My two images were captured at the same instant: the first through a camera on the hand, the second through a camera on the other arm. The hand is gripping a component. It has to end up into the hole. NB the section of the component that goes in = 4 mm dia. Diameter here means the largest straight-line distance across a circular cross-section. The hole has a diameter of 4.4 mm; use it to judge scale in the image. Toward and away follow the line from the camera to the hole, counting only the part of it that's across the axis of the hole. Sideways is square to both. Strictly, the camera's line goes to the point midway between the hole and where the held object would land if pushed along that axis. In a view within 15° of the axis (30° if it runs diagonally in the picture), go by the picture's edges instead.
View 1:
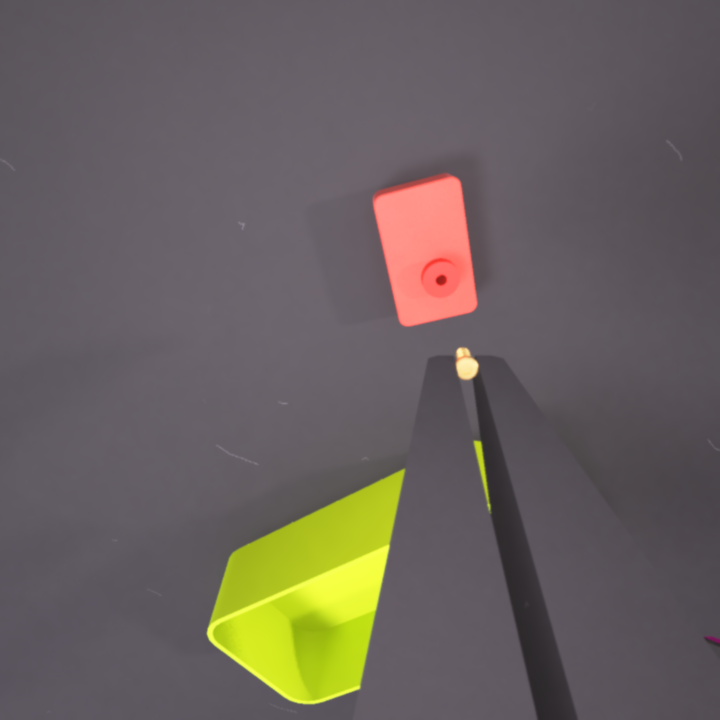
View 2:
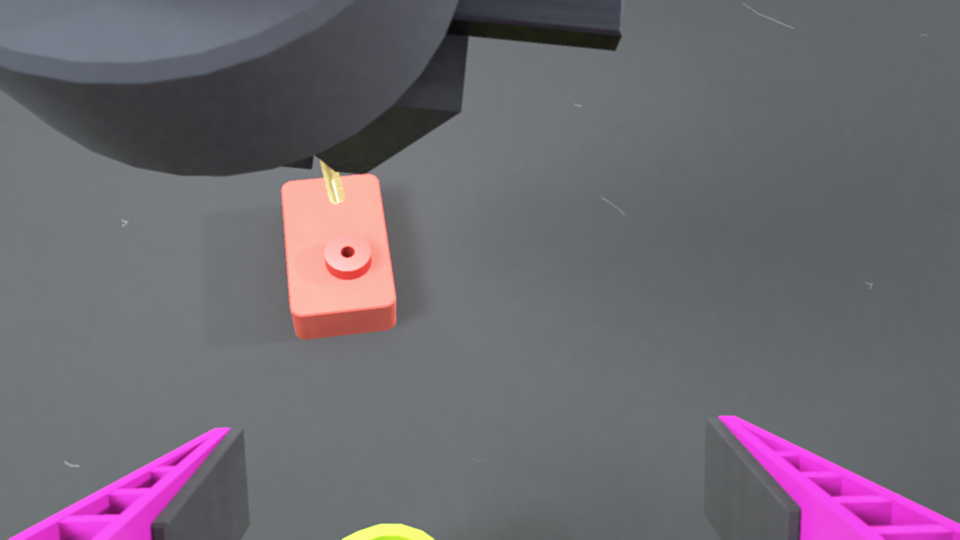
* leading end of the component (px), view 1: (462, 353)
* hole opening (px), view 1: (441, 280)
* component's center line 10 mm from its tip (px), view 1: (464, 361)
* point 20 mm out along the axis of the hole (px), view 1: (451, 298)
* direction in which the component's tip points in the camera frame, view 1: [0.17, -0.24, 0.96]
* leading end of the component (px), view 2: (337, 199)
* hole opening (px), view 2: (347, 251)
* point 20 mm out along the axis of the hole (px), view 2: (343, 210)
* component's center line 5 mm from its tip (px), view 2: (333, 184)
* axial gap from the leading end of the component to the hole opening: 39.0 mm
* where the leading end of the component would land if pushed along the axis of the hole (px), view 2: (346, 282)
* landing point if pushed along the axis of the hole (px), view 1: (442, 308)

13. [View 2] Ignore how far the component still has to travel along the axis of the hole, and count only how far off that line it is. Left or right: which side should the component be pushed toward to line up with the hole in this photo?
right

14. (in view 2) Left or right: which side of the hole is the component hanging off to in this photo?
left

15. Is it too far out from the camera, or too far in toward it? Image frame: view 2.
Too far in toward the camera, 11.1 mm.

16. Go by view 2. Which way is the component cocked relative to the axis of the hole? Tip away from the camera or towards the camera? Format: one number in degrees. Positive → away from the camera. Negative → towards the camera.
-15.2

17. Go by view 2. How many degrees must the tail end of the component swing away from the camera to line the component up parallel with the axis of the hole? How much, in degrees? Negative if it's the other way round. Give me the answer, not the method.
-15.2

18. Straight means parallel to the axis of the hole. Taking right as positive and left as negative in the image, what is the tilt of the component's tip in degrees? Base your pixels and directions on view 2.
6.3°

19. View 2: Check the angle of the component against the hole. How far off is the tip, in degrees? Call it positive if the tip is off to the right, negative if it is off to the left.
+6.3°
